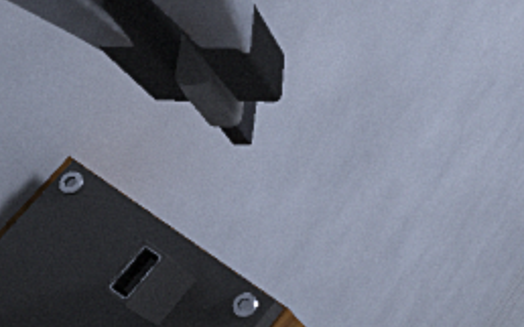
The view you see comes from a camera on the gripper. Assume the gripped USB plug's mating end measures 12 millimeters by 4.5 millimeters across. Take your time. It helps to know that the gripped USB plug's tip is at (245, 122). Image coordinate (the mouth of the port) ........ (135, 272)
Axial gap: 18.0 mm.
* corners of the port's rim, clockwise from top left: (145, 247), (160, 257), (125, 298), (110, 287)
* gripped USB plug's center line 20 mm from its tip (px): (214, 80)
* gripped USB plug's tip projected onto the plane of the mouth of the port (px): (265, 155)
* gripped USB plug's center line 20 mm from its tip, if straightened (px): (218, 78)

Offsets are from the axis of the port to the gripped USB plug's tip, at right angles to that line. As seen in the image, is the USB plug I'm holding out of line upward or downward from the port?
upward

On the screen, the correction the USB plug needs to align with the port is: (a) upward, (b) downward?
(b) downward

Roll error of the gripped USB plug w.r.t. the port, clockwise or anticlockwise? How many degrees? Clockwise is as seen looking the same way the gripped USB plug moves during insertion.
33 degrees anticlockwise

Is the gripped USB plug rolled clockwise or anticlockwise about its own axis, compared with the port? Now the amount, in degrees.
33 degrees anticlockwise

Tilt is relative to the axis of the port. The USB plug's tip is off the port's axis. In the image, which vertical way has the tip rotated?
Up

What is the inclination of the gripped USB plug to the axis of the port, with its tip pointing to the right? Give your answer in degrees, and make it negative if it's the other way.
2

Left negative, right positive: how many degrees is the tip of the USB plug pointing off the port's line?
2°
